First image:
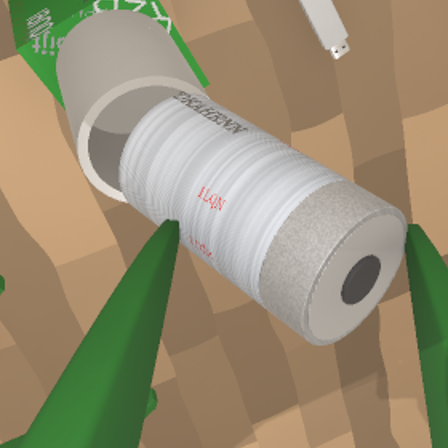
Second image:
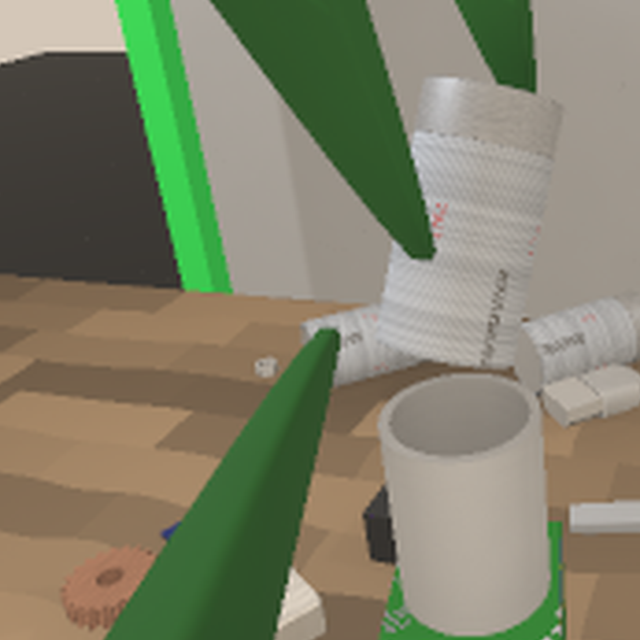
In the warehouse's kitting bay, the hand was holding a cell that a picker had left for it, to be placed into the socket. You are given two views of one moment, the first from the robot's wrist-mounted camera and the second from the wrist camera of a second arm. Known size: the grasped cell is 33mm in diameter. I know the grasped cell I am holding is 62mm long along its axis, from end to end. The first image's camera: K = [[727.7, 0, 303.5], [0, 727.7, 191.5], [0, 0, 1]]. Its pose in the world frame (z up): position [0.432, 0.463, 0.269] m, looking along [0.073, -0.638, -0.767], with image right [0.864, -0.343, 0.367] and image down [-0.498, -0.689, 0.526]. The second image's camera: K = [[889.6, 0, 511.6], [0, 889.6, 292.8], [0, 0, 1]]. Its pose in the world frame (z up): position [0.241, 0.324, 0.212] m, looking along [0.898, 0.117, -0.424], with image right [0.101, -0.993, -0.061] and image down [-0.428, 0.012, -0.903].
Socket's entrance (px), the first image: [152, 143]
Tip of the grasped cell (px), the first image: [173, 154]
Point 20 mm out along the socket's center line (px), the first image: [169, 181]
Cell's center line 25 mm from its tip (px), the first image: [241, 199]
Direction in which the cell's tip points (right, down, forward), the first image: [-0.72, -0.45, 0.53]
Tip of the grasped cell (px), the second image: [444, 351]
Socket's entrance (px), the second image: [459, 414]
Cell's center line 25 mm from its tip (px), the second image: [464, 247]
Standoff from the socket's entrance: 14.8 mm
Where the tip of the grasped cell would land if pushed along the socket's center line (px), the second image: [450, 405]
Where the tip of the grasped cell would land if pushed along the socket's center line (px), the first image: [161, 127]
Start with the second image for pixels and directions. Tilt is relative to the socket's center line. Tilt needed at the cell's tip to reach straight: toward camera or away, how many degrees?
Away, 19°
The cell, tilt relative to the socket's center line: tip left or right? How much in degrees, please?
Left, 17 deg
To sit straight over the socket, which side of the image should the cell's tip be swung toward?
Right
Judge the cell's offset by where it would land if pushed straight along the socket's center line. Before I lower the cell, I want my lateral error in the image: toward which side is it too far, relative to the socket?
The left.
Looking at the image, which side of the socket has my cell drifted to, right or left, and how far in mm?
Left, 2.0 mm
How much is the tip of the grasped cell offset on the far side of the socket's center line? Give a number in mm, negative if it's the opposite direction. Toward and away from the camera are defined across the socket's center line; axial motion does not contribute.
4.8
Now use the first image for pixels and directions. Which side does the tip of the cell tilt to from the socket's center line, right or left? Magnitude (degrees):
Left, 23 deg
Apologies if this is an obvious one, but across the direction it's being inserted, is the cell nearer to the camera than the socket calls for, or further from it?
nearer
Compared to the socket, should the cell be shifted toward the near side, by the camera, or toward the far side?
Toward the far side, 3.5 mm.
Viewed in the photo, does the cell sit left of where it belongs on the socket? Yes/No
No
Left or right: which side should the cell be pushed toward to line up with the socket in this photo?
left
